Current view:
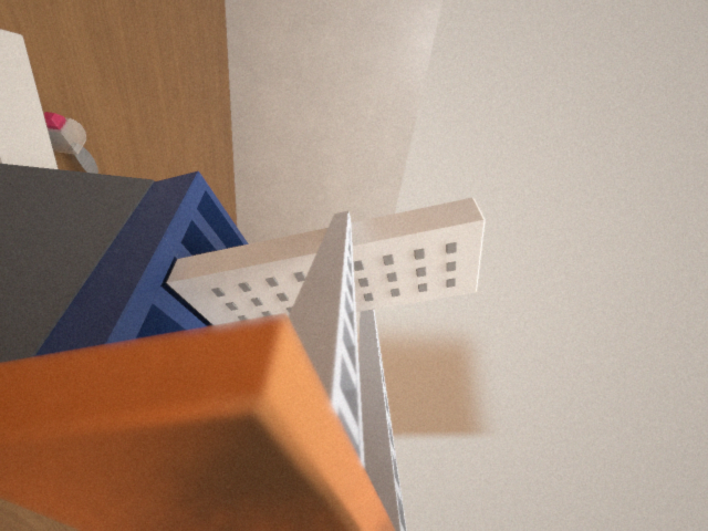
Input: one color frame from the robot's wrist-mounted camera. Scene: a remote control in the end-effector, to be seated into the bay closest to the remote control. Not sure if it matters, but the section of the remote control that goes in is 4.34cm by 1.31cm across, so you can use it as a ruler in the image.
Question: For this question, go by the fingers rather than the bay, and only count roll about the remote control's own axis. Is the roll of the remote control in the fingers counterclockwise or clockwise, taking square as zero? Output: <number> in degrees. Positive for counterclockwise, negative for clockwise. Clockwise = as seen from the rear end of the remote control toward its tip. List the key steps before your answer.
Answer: Across its tip, its midline runs from (197, 310) to (204, 290)
Square in the fingers, that would run from (196, 308) to (206, 292)
So it's rolled about 13° counterclockwise
Answer: 13

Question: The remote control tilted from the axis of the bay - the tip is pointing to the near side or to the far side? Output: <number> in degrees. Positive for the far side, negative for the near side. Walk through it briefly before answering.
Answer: If it were straight, the remote control would be seen about 55° from end-on
It's seen about 55° from end-on
Its rear end leans 55 - 55 = 0°
Answer: 0
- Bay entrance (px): (201, 301)
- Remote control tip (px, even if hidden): (201, 300)
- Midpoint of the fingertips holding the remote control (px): (355, 263)
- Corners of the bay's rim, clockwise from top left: (174, 256), (230, 313), (223, 341), (160, 286)
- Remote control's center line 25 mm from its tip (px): (251, 290)

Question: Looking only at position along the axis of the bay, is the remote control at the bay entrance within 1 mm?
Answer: Yes
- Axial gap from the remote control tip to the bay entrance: 0.5 mm
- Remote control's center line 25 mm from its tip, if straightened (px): (251, 290)
